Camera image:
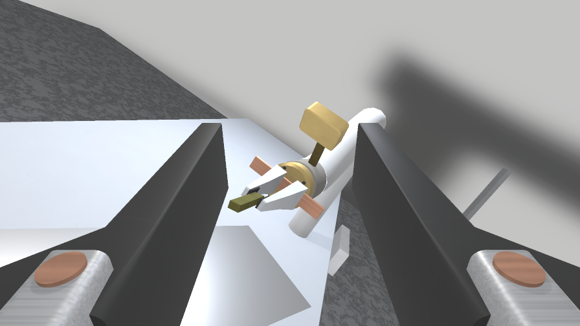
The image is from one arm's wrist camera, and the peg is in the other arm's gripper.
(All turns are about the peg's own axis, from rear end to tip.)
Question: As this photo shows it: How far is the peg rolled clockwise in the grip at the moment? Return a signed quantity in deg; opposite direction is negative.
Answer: -15
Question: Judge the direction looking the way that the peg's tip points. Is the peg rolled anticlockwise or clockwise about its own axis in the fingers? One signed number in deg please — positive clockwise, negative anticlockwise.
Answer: 15
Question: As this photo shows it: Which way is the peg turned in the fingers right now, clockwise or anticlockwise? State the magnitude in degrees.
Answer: Anticlockwise, 15°
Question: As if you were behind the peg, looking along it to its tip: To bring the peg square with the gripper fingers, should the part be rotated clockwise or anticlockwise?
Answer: Anticlockwise
